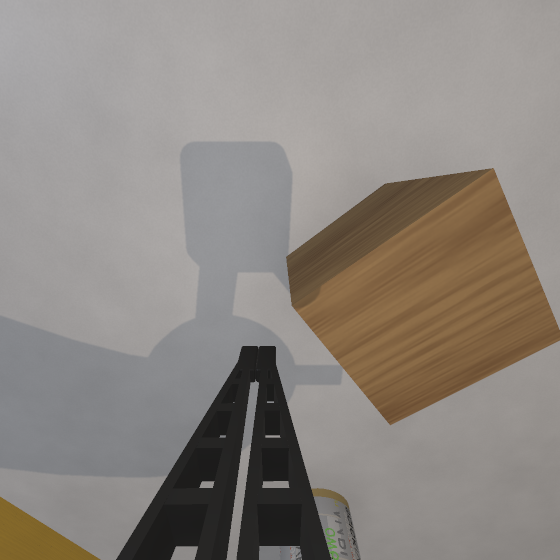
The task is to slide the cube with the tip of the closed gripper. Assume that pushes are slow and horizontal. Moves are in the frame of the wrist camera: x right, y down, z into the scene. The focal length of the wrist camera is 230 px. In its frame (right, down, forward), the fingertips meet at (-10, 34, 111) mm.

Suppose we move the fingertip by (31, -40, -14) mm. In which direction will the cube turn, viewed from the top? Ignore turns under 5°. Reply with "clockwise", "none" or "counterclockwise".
clockwise
